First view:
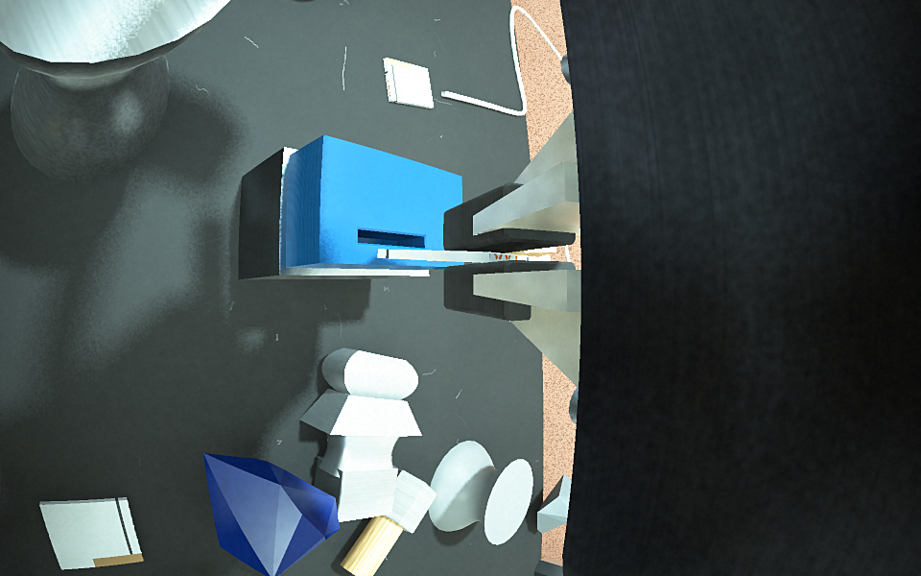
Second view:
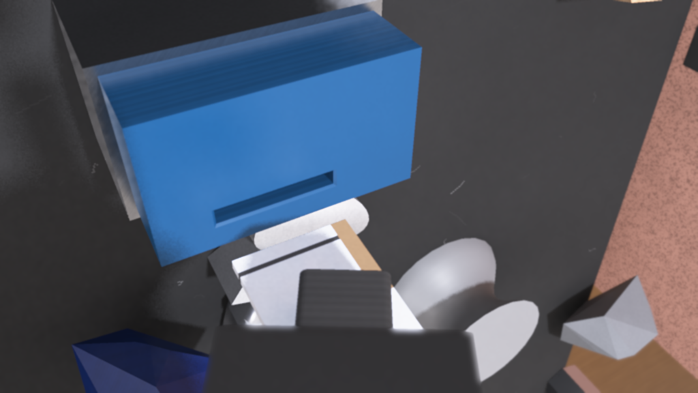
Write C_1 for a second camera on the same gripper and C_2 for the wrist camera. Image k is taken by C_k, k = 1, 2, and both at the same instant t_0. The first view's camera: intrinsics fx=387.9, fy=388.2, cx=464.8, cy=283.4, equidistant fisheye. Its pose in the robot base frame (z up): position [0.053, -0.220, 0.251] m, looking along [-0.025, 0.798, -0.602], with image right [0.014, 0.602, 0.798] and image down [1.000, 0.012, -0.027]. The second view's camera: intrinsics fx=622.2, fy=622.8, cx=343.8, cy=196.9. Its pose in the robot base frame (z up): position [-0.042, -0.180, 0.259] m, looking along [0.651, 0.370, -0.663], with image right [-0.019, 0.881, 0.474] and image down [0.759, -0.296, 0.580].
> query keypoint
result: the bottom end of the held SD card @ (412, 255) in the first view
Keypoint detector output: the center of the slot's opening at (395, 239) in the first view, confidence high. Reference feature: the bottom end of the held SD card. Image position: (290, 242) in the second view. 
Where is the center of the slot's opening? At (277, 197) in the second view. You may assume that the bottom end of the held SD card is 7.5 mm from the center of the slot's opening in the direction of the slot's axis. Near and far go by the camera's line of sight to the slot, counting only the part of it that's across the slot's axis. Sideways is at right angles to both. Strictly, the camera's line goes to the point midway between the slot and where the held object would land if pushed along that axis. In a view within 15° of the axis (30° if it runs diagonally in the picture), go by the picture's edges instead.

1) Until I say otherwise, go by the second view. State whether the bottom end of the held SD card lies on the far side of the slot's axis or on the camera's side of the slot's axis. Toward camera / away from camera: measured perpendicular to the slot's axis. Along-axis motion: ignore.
far side
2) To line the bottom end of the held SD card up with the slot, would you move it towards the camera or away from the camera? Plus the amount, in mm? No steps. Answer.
towards, 5 mm
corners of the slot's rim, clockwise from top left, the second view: (214, 212), (334, 171), (334, 185), (217, 225)
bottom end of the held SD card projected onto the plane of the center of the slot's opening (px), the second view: (274, 218)
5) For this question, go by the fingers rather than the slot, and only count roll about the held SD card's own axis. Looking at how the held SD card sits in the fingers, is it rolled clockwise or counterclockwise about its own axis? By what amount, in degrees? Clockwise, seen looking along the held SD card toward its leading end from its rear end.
0°
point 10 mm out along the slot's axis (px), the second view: (298, 229)
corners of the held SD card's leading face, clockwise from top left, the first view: (377, 249), (441, 253), (441, 261), (376, 257)
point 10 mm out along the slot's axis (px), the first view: (420, 235)
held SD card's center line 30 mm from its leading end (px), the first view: (511, 259)
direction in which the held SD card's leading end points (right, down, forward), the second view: [-0.47, -0.65, 0.59]
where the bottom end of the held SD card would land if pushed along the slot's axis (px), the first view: (392, 257)
